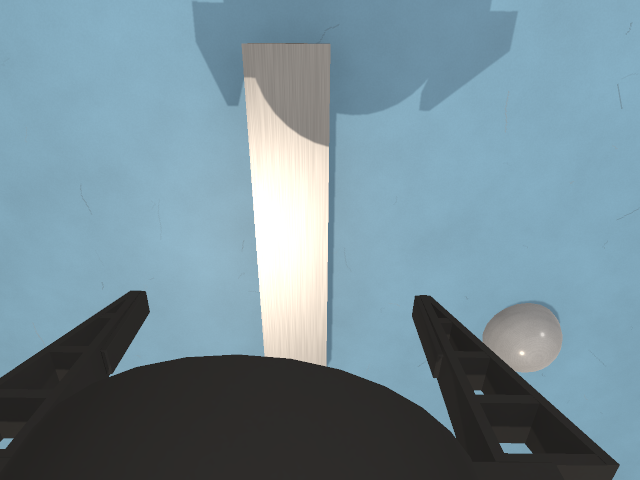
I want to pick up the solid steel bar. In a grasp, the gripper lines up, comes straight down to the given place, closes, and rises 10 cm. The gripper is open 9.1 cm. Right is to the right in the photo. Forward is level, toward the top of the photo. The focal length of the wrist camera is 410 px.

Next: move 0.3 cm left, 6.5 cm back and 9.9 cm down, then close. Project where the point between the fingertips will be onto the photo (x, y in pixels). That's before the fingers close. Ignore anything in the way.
(293, 297)

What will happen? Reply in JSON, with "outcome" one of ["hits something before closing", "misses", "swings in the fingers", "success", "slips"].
{"outcome": "swings in the fingers"}

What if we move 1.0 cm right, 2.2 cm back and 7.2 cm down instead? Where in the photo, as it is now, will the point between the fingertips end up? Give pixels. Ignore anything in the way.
(311, 259)

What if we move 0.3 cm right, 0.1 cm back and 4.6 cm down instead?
(295, 245)
